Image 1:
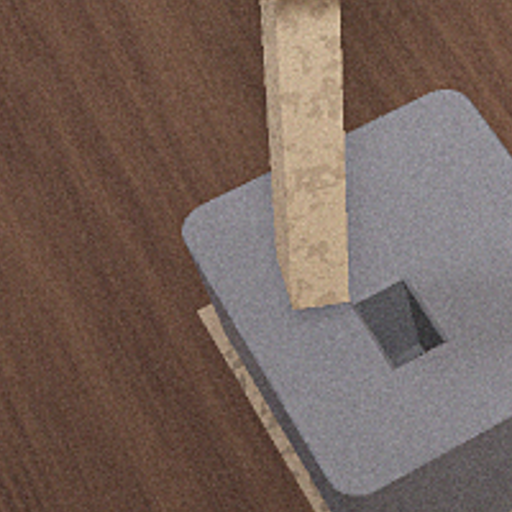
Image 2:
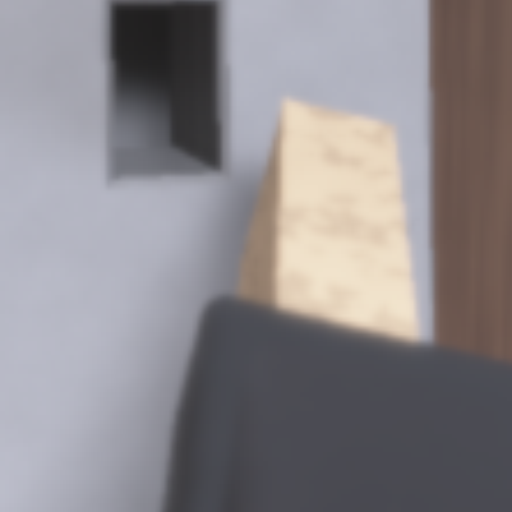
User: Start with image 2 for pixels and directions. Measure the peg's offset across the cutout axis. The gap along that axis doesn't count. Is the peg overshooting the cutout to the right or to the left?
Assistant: right
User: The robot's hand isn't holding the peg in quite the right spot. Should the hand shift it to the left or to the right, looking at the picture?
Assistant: It should shift it to the left.
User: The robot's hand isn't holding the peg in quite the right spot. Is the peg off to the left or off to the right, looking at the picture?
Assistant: It's off to the right.
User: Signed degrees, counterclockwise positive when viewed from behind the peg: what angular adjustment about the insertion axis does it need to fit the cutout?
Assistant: +13
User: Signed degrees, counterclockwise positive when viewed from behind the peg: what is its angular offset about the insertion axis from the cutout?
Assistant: -13
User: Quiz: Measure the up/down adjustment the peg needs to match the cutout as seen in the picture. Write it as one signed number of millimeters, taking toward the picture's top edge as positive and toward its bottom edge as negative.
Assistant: +7 mm
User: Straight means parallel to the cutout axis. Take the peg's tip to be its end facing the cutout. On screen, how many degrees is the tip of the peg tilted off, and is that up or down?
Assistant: 13°, up
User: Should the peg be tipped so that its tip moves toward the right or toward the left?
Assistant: Its tip should move toward the left.
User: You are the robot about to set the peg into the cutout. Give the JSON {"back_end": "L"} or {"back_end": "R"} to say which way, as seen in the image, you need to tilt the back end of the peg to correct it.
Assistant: {"back_end": "R"}
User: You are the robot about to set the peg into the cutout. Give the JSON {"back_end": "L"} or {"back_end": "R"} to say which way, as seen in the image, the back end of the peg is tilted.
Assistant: {"back_end": "L"}
